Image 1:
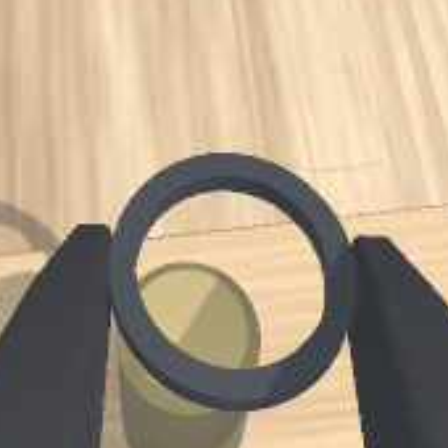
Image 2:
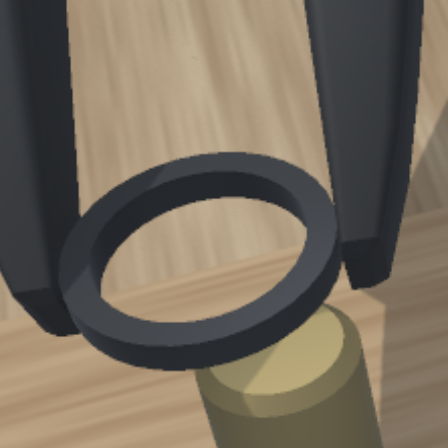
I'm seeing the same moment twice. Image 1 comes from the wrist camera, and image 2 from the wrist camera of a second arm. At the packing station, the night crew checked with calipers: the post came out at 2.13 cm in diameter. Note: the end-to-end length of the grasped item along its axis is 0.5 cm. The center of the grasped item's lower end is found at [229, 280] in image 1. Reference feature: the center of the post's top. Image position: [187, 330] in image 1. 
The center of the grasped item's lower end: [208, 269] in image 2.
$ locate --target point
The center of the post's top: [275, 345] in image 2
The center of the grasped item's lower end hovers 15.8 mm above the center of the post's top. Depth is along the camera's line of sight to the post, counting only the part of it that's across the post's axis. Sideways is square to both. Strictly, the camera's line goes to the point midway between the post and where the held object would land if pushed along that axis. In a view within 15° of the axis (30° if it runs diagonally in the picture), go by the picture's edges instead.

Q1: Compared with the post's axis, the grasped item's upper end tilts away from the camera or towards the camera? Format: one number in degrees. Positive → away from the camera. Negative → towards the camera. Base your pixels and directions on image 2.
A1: -2
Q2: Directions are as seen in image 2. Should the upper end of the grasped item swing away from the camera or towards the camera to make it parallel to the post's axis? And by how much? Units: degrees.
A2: Away, 2°
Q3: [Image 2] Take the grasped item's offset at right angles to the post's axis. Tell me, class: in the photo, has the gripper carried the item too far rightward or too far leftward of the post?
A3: It has carried it too far leftward.
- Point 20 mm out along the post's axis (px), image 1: [190, 277]
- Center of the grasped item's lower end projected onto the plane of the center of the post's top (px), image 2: [234, 359]
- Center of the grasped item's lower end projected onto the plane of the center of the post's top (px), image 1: [224, 321]
